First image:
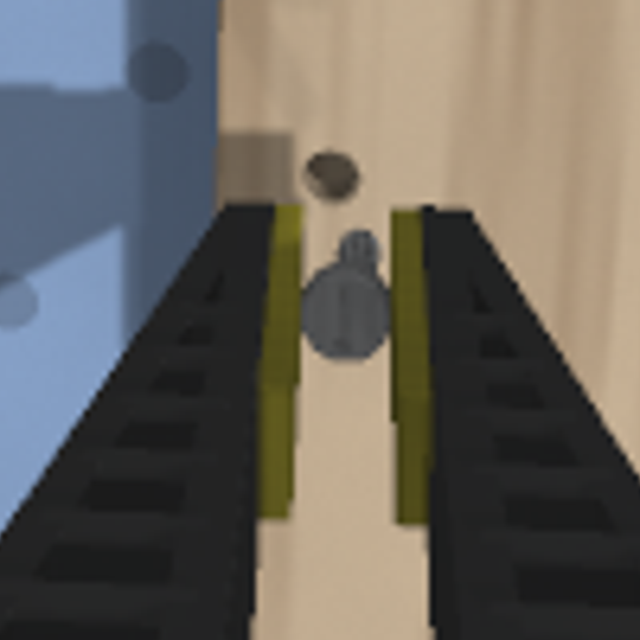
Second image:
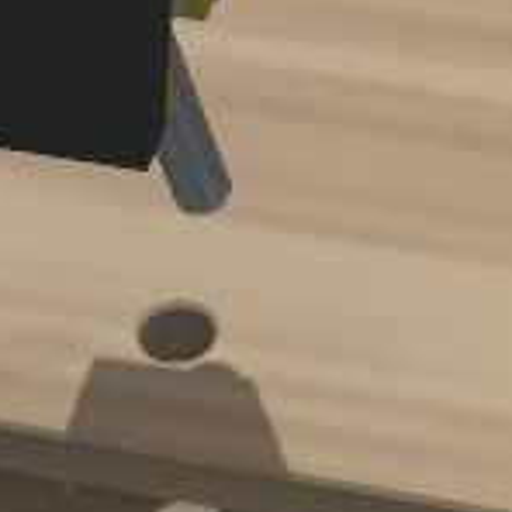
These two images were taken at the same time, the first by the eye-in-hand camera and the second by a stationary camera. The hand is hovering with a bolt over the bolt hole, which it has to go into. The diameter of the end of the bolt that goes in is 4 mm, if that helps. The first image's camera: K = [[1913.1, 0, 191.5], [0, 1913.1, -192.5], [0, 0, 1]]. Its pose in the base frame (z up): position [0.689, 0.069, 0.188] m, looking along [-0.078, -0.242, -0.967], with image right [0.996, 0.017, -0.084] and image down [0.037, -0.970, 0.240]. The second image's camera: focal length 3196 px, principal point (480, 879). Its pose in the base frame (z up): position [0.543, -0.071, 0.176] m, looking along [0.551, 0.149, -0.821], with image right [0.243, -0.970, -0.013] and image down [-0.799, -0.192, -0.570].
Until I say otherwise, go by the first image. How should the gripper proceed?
Tilt the bolt's tail end 4 deg right and 11 deg farther from the camera, pivoting on its leading end. Move the bolt 3.0 mm left and 2.1 mm closer to the camera. Then guide it straight in.
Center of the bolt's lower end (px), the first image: (359, 248)
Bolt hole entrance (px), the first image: (329, 178)
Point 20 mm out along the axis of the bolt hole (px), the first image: (325, 277)
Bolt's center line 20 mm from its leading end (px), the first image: (345, 317)
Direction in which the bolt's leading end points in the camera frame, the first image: [0.15, -0.05, 0.99]
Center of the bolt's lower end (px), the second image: (204, 195)
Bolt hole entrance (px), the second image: (176, 331)
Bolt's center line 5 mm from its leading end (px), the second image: (183, 141)
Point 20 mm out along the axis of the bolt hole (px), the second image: (147, 109)
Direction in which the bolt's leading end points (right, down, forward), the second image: [0.21, 0.54, 0.81]
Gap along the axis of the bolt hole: 10.3 mm
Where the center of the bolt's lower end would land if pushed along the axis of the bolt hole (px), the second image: (216, 305)
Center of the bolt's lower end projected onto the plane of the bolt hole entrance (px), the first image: (359, 199)
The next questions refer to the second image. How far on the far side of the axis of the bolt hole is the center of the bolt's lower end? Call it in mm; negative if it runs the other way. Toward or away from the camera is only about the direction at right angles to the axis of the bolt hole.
+2.0
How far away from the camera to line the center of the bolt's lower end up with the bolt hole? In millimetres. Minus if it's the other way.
-2.0
